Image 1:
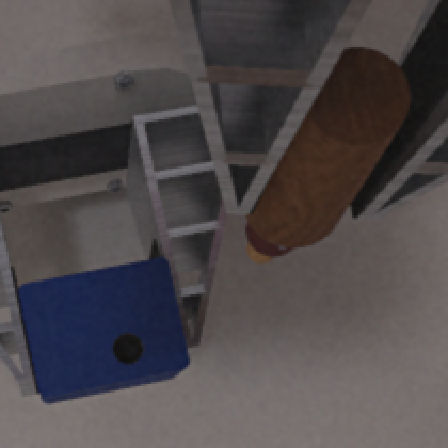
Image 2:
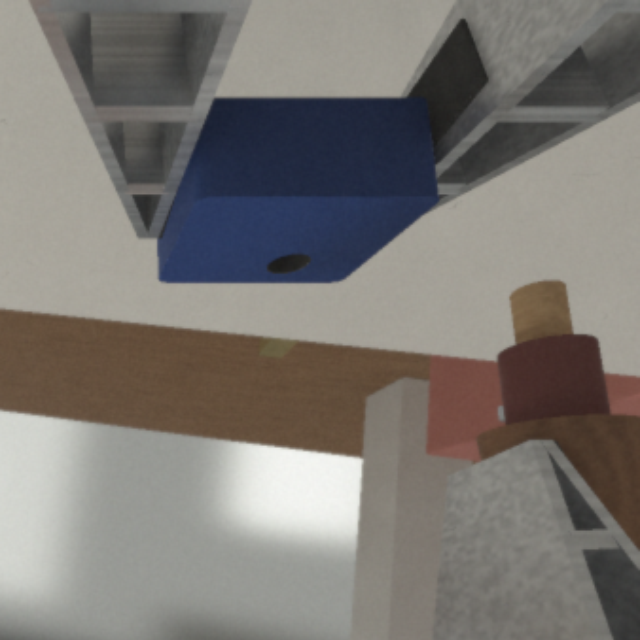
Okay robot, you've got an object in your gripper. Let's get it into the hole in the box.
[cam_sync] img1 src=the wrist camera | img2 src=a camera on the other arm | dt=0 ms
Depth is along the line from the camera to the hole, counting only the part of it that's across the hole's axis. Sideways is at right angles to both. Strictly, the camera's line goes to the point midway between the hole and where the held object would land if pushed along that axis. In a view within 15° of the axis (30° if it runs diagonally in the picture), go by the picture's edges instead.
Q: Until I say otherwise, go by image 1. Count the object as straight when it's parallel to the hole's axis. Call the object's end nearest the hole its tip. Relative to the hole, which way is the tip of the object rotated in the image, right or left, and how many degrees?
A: Right, 4 degrees
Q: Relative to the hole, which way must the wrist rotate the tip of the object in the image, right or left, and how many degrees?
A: Left, 4 degrees
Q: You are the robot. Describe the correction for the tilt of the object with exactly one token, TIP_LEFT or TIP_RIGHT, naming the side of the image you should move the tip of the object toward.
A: TIP_LEFT
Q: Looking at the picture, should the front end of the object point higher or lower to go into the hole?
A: higher
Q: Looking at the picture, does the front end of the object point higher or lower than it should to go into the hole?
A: lower
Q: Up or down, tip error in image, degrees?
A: Down 3°
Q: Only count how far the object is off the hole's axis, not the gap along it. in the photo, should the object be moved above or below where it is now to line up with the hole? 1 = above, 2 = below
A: 2
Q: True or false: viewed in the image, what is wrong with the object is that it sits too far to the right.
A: True
